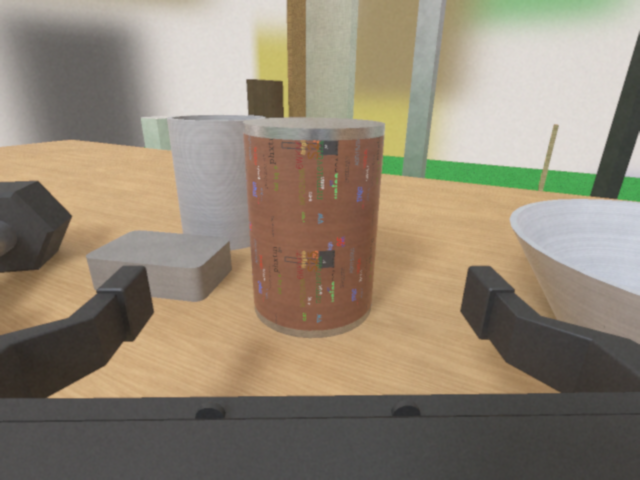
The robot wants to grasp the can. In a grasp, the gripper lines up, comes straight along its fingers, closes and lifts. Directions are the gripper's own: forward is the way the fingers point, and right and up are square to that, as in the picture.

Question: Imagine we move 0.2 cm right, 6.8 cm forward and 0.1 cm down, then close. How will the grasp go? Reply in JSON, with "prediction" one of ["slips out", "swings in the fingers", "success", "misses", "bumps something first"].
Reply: {"prediction": "slips out"}

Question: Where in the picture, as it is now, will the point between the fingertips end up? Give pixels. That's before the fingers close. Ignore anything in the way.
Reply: (314, 224)

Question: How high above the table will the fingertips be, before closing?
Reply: 6.0 cm

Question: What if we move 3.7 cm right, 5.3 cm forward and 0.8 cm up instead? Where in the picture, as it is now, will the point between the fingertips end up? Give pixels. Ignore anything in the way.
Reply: (386, 218)

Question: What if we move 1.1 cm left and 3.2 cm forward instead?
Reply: (283, 251)

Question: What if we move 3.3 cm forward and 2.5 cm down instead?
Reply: (309, 301)

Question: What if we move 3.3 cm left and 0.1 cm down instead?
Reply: (213, 293)

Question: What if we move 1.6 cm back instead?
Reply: (309, 316)

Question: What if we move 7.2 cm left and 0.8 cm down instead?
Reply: (101, 310)

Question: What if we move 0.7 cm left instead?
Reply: (289, 289)
